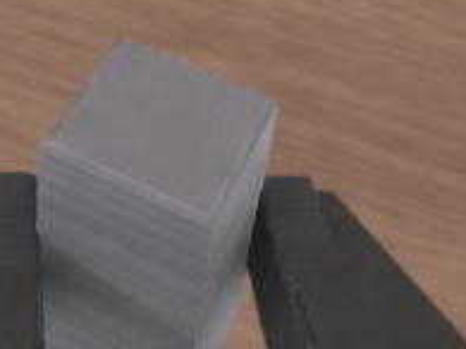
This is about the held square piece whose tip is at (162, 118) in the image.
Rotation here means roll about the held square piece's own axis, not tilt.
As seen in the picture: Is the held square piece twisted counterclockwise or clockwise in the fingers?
clockwise
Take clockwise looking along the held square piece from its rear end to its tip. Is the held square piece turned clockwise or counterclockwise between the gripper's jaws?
counterclockwise
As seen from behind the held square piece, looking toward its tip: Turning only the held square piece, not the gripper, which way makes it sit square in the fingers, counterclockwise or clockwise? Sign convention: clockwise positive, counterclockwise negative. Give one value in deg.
31.0
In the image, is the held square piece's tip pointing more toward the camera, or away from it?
toward
